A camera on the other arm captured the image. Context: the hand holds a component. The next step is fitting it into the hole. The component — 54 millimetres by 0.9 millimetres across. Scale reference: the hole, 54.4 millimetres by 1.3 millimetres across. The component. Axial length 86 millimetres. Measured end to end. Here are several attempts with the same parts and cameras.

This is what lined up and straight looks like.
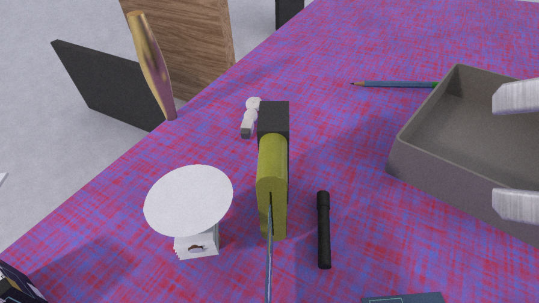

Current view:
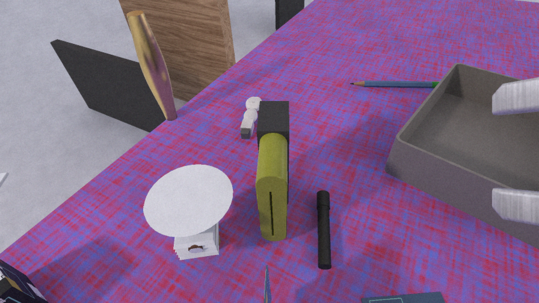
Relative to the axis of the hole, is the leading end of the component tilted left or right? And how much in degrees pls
1° right
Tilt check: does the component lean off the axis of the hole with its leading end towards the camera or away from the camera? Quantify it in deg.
2° towards
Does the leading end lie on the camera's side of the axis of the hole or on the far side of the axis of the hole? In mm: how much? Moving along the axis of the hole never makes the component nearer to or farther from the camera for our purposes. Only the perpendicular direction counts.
0.1 mm to the far side
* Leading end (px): (269, 283)
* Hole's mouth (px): (271, 216)

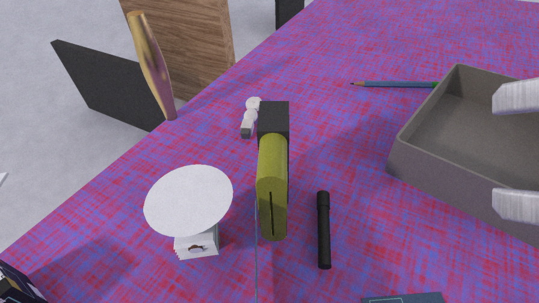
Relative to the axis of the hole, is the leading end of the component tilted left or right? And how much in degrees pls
4° left
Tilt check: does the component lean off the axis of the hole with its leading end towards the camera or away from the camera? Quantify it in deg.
0°
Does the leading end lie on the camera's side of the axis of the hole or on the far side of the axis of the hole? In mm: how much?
5.1 mm to the far side
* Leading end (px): (255, 221)
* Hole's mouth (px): (271, 216)

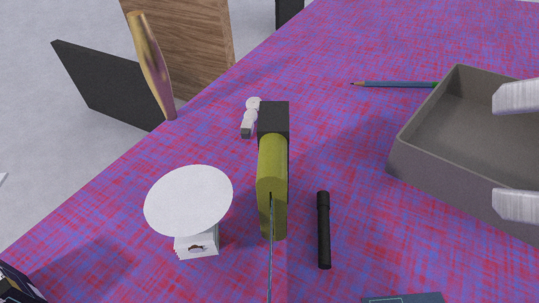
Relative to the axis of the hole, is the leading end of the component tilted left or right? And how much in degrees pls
0°
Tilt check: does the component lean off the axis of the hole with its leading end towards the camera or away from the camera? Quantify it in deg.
1° away
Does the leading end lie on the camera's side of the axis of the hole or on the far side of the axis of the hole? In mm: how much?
4.5 mm to the far side
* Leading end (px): (272, 221)
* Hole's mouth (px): (271, 216)

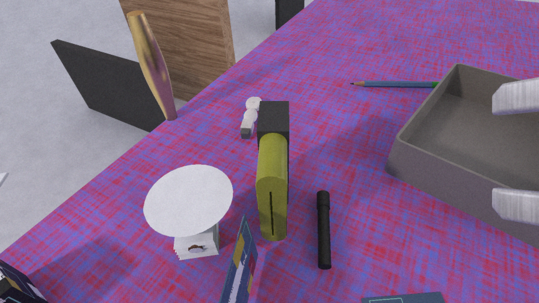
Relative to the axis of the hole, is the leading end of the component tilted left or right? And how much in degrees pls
8° right
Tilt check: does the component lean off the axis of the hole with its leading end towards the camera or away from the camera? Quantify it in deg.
1° towards
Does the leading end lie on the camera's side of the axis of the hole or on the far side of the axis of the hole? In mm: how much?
9.3 mm to the far side
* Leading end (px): (251, 235)
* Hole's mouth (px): (271, 216)

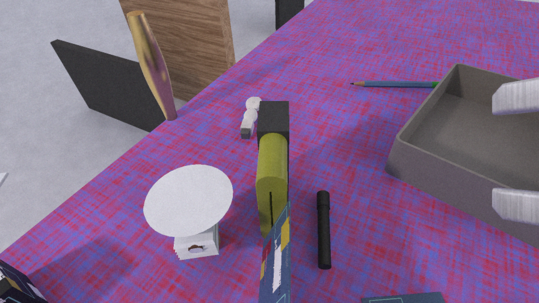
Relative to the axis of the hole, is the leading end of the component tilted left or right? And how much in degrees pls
1° right
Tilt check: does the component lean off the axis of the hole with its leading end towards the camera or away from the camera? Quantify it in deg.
3° away
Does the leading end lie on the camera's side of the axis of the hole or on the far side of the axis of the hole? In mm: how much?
0.8 mm to the far side
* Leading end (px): (275, 222)
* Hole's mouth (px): (271, 216)

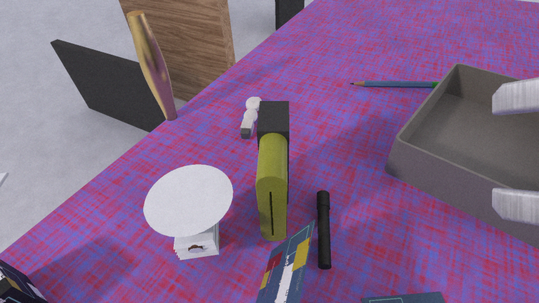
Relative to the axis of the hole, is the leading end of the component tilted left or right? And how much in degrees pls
14° right
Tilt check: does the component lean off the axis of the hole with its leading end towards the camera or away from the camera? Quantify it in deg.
4° away
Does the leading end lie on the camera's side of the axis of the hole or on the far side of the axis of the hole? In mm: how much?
1.3 mm to the far side
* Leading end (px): (291, 236)
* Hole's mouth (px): (271, 216)

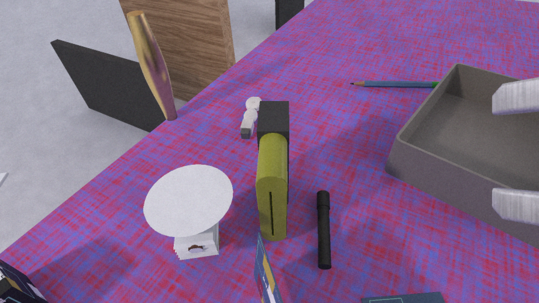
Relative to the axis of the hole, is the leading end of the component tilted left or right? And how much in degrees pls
21° left
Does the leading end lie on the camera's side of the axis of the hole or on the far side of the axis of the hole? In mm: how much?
0.0 mm
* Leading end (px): (256, 255)
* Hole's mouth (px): (271, 216)
